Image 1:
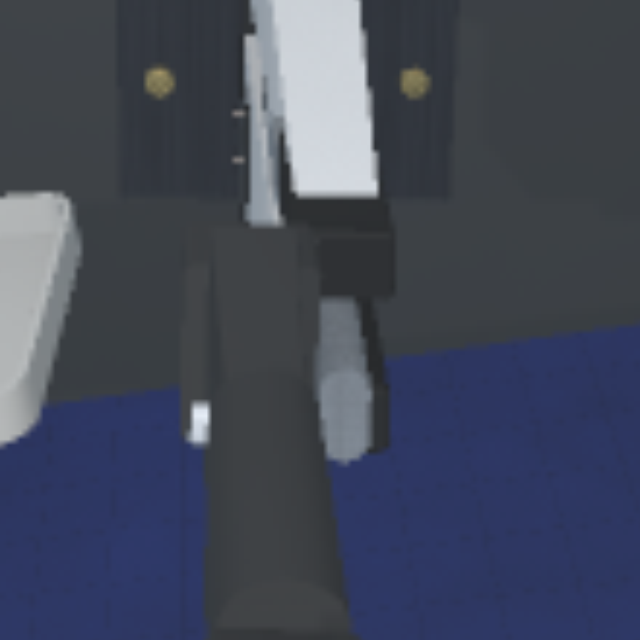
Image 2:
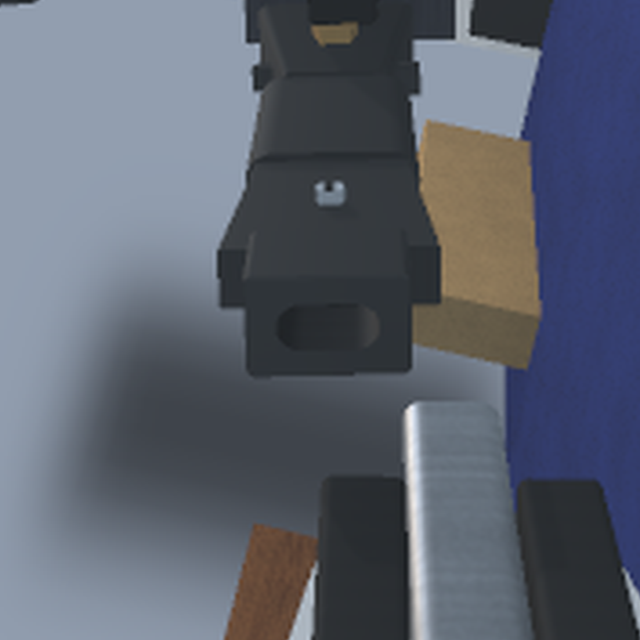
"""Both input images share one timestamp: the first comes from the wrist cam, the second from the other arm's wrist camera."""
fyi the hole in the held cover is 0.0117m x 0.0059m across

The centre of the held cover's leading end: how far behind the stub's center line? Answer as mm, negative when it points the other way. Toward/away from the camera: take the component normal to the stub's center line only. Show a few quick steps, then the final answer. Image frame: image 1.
Image 1: leading end at (245, 306), stub at (344, 415)
Image 2: leading end at (327, 327), stub at (451, 420)
Let g be the gap along the axis, d the offset away from image 1's camera, and s the offset to the right in image 1
s ≈ -9.0 mm
In image 1 it looks -11.5 mm out along the axis: 0.56 g + 0.83 d + 0.03 s = -11.5
In image 2 it looks 10.3 mm out along the axis: 0.66 g - 0.15 d - 0.74 s = 10.3
Solving: g = 2.1 mm, d = -15.0 mm
=> -15.0
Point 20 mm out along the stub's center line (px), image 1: (362, 540)
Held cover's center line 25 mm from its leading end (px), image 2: (331, 209)
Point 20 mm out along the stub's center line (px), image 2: (441, 309)
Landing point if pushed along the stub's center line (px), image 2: (327, 340)
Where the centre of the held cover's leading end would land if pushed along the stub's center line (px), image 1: (244, 295)
